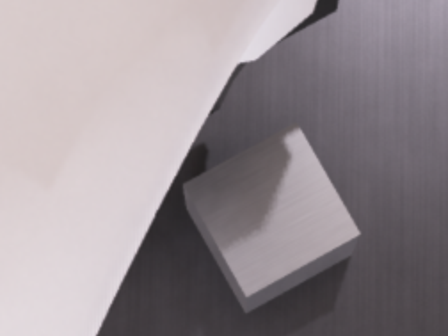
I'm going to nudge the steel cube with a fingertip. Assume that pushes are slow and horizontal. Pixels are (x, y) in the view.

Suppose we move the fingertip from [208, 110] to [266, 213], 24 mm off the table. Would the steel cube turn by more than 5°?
No.
